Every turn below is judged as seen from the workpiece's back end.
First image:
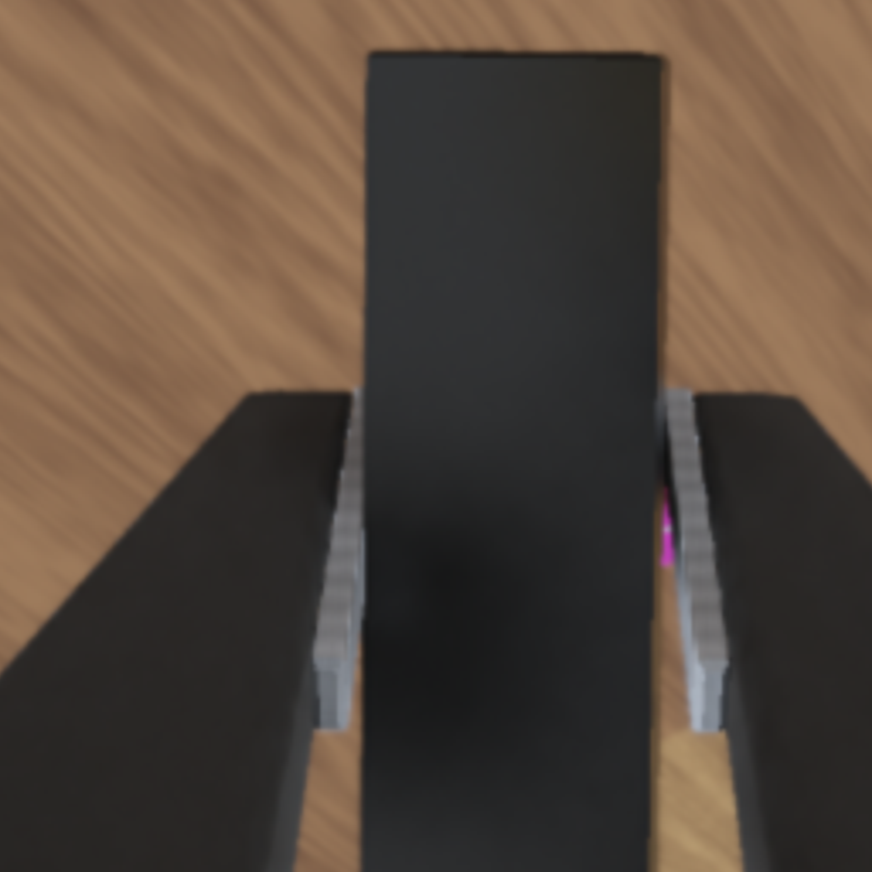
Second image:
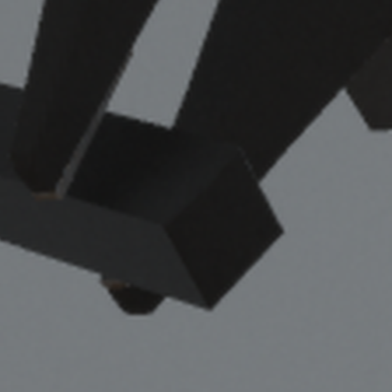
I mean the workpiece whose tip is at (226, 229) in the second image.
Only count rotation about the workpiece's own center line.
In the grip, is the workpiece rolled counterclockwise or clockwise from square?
Counterclockwise
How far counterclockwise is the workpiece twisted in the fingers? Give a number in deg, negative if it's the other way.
6
